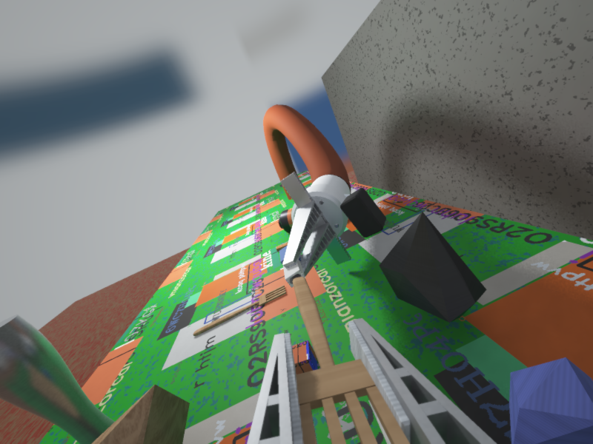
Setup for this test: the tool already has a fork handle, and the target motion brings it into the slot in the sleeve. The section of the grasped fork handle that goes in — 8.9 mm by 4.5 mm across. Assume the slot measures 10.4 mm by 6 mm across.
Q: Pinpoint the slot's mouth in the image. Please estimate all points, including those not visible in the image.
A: (295, 279)
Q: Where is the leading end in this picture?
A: (298, 279)
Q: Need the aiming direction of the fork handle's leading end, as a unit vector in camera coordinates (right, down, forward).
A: [-0.08, -0.02, 1.00]
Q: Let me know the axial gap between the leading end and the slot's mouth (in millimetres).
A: 18.9 mm
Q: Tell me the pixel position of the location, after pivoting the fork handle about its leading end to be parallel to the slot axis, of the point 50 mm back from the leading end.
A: (311, 325)
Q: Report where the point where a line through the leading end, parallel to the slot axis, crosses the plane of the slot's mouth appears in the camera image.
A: (295, 268)
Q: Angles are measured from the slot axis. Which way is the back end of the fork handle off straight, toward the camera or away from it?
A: Toward the camera, by 10.6°.
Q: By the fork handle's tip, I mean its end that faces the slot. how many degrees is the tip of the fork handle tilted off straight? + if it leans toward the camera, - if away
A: -10.6°
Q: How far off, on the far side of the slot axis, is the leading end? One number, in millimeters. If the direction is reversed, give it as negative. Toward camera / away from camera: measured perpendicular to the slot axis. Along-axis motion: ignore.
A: -8.6
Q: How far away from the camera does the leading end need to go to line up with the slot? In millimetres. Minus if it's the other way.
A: 8.6
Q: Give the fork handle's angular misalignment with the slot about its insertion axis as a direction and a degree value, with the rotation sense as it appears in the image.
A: clockwise 24.1 deg
